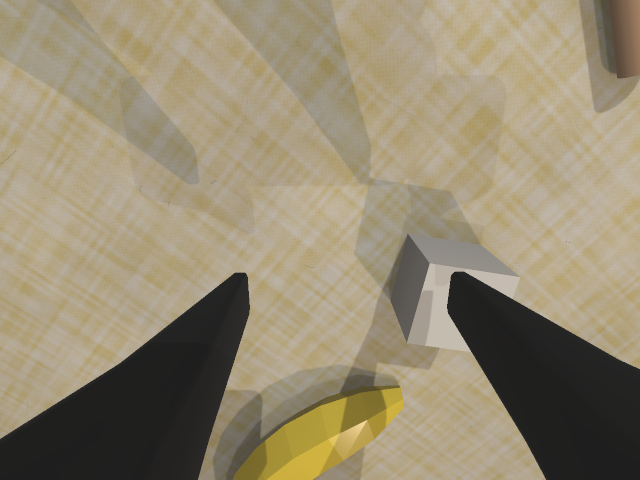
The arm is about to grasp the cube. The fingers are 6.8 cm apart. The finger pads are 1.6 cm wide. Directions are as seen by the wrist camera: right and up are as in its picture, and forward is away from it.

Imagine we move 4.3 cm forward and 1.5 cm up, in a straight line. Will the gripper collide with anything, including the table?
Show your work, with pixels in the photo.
Path of the gripper's tip: [349, 291] to [340, 245]
Height above the table: 4.8 cm to 0.2 cm
After 1.3 cm, a finger hits the cube at [438, 264].
Answer: Yes

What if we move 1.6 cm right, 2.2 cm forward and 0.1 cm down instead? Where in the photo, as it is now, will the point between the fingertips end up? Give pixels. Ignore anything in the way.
[383, 286]

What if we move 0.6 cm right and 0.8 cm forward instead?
[365, 289]
